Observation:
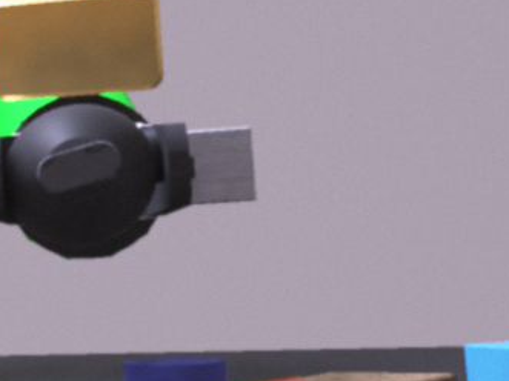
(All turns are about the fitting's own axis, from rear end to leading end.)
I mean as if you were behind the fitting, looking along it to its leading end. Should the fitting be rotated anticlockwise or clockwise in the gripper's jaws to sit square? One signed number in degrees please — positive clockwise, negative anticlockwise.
-13
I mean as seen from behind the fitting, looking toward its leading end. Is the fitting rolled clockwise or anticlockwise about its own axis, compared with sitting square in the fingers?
clockwise
